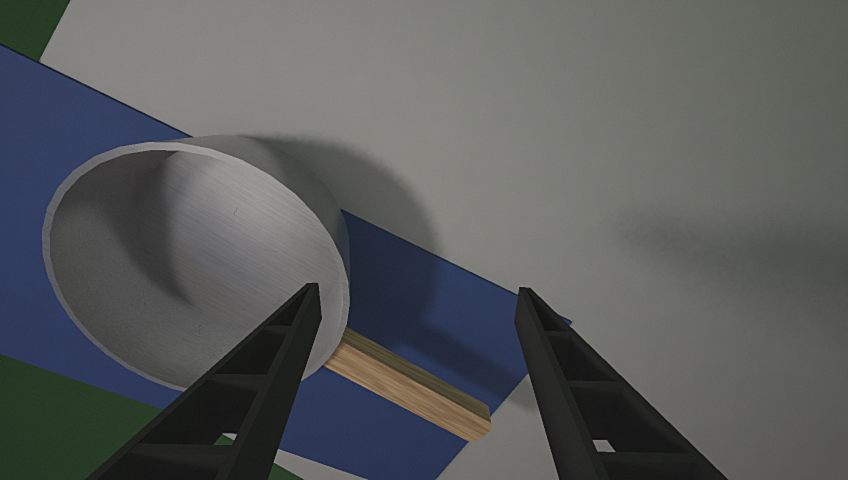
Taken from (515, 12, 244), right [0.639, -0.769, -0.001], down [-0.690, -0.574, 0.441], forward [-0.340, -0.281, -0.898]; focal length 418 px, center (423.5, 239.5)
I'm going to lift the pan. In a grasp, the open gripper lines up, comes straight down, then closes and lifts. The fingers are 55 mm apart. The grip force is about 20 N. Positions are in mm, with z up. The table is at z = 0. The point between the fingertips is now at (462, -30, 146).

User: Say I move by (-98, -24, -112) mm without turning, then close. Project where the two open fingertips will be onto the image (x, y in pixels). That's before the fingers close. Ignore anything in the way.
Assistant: (305, 320) and (395, 321)

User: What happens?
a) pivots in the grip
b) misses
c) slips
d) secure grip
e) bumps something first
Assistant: a

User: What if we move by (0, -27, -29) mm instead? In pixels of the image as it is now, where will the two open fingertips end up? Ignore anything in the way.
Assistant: (402, 295) and (554, 298)

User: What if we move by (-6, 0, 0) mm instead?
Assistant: (309, 313) and (502, 317)
